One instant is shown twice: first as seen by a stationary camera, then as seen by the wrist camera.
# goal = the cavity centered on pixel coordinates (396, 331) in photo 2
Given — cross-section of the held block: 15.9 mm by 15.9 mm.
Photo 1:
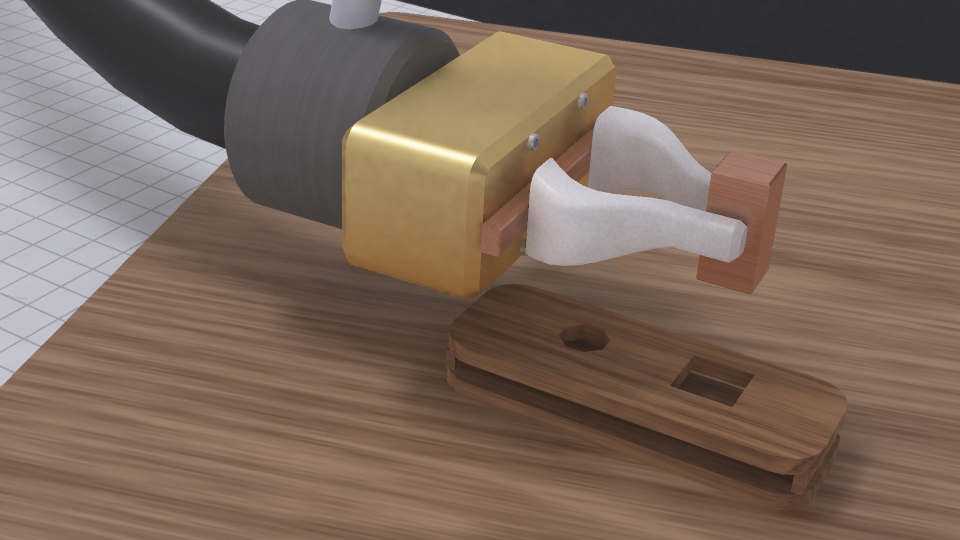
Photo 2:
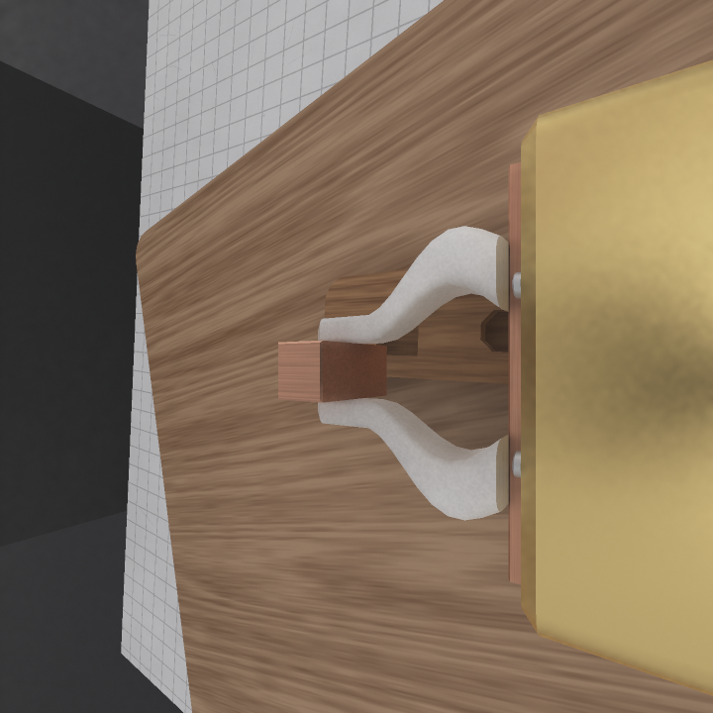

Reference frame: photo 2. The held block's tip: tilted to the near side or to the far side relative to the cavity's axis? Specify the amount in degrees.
0 degrees
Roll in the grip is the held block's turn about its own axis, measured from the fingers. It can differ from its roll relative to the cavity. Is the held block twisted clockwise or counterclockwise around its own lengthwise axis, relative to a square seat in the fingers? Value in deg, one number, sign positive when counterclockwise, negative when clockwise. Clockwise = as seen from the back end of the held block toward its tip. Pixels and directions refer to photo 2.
0
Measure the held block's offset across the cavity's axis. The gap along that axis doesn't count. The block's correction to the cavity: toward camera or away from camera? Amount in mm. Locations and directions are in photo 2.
Away from camera, 4 mm.
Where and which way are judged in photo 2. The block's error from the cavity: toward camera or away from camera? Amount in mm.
Toward camera, 4 mm.
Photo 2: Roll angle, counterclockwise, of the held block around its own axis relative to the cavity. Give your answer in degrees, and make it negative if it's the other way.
2
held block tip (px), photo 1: (732, 275)
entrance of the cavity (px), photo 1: (712, 380)
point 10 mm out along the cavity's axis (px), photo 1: (717, 350)
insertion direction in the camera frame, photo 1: [-0.05, 0.86, 0.50]
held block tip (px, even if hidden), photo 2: (366, 370)
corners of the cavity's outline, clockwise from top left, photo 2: (377, 309), (419, 307), (417, 355), (375, 354)
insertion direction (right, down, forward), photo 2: [0.57, 0.00, 0.82]
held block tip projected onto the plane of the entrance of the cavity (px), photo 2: (403, 369)
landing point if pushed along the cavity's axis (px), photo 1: (719, 352)
